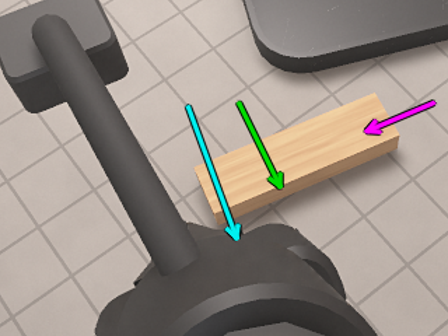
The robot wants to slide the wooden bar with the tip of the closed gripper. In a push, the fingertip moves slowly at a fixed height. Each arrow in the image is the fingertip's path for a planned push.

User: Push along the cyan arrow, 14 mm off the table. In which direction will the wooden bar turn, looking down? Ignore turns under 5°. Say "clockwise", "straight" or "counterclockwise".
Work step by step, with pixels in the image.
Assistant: The push goes from [188, 106] to [236, 237].
In the image, it goes mostly down.
The center of mass is at [298, 157].
The push's line passes left of the center of mass.
Pushing down, left of the center of mass, turns it counterclockwise.
Answer: counterclockwise
